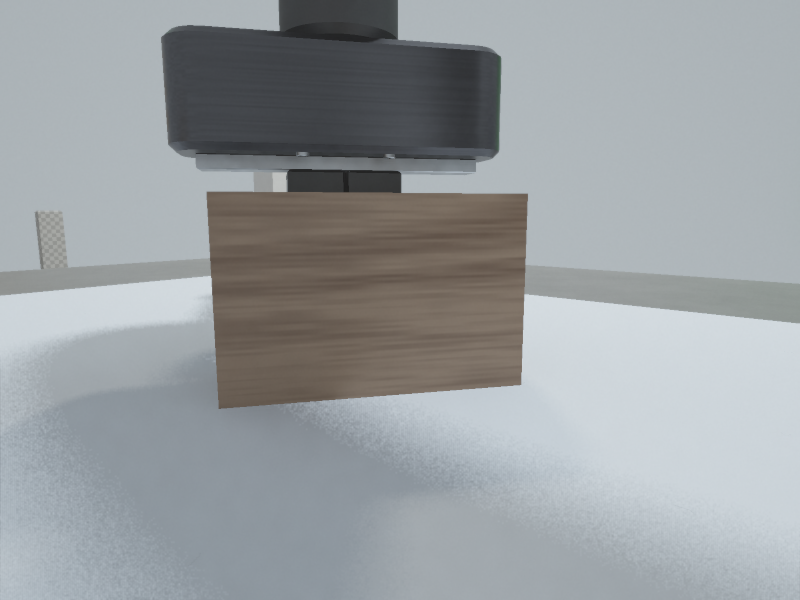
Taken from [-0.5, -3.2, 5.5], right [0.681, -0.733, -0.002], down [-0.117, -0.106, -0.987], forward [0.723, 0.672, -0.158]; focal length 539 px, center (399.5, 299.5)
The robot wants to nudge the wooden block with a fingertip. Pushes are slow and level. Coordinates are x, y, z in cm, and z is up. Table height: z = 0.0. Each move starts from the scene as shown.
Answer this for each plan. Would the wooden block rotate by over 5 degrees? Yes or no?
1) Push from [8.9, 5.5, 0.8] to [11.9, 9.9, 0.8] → No
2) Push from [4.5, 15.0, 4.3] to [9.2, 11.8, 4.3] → No
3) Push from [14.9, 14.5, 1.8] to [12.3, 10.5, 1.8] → No
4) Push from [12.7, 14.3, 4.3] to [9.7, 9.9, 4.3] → Yes
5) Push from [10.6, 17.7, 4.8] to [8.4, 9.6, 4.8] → Yes
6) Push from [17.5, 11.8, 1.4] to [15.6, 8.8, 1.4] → Yes
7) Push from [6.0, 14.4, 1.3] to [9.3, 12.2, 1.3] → No
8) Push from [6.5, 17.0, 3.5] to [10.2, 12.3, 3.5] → No
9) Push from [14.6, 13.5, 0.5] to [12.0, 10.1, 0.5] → No
